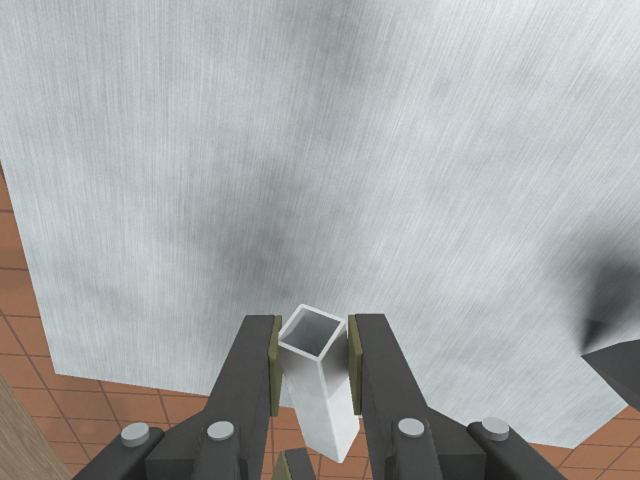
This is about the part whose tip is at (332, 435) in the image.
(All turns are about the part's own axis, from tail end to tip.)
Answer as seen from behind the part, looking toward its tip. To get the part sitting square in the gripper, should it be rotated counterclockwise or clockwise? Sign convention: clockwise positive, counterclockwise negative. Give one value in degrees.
-31.1
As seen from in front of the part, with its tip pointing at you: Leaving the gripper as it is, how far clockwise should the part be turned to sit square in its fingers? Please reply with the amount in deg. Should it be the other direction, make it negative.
+31.1
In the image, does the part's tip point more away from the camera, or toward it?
away
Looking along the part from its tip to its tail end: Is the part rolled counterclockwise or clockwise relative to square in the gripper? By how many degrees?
counterclockwise, 31.1°
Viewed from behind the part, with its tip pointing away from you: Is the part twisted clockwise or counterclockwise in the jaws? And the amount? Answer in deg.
clockwise, 31.1°
